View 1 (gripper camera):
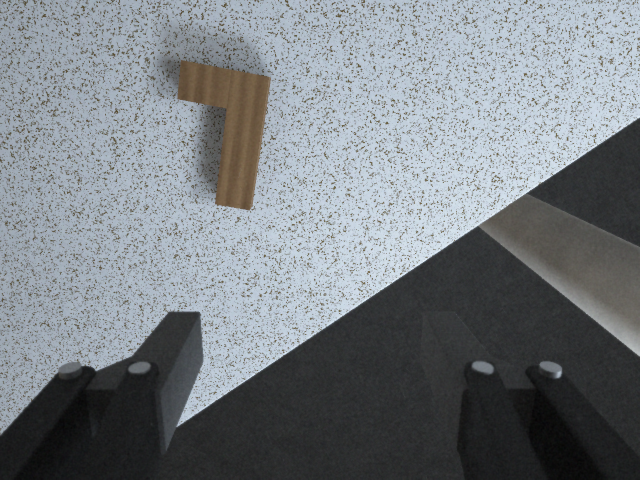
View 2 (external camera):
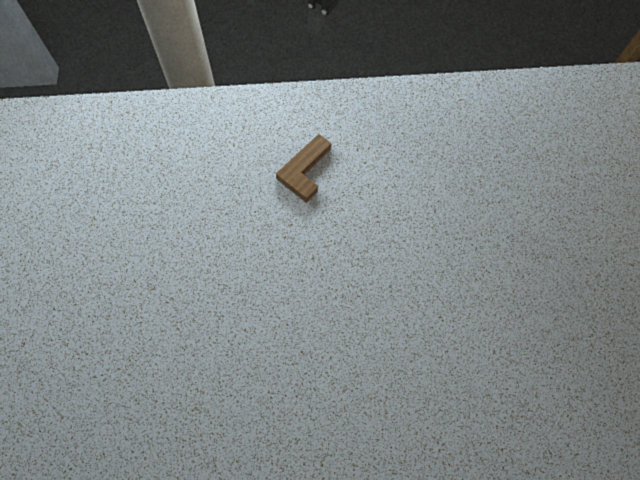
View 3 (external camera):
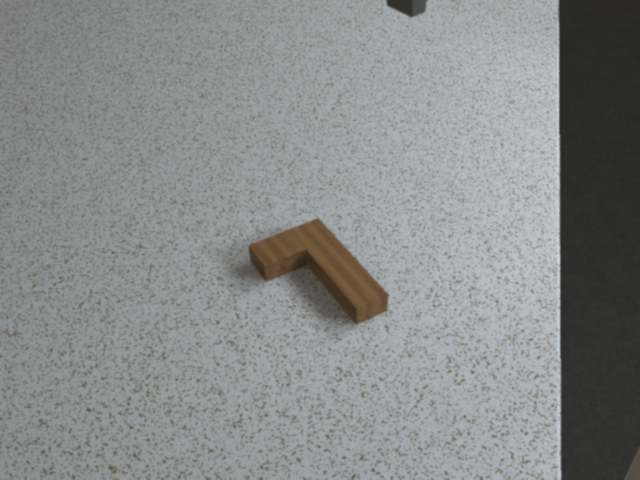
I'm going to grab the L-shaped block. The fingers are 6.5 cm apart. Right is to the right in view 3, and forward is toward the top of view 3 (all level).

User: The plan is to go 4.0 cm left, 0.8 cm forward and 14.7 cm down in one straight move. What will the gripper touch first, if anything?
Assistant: Nothing
